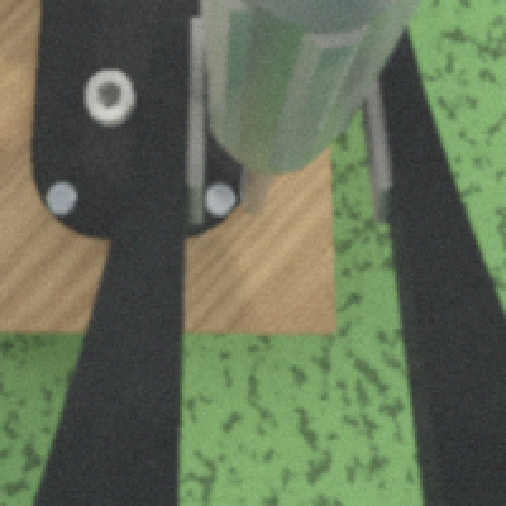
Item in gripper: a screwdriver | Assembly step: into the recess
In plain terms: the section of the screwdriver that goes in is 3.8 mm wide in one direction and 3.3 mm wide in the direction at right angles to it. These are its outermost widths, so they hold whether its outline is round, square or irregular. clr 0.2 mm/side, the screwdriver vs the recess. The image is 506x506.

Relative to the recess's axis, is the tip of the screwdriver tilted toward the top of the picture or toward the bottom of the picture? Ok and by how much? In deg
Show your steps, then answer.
Tip at [251, 201]
50 mm back along its center line: [261, 156]
If it were straight, that would be at [262, 155]
The difference has a component of 0.5 px toward the bottom of the picture
At about 9.44 px/mm, that's 0.5 / 9.44 = 0.1 mm
Its top leans asin(0.1 / 50) = 0° that way
Answer: 0 degrees
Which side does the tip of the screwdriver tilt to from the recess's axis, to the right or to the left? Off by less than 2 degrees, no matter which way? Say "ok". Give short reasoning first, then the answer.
Tip at [251, 201]
50 mm back along its center line: [261, 156]
If it were straight, that would be at [262, 155]
The difference has a component of 0.8 px to the left
At about 8.65 px/mm, that's 0.8 / 8.65 = 0.1 mm
Its top leans asin(0.1 / 50) = 0° that way
Answer: ok
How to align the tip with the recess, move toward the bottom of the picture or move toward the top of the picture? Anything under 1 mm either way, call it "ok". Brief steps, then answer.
Tip at [251, 201], recess at [108, 94]
Gap along the axis ≈ 2.0 mm
Pushed straight in, it lands at [250, 203]
Its miss has a component of 108.1 px toward the bottom of the picture
Scale that way ≈ 7.19 px/mm
Offset = 108.1 / 7.19 = 15.0 mm
Answer: Up
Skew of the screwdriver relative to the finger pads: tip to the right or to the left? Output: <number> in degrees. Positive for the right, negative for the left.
0
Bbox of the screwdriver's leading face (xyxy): [240, 188, 262, 215]
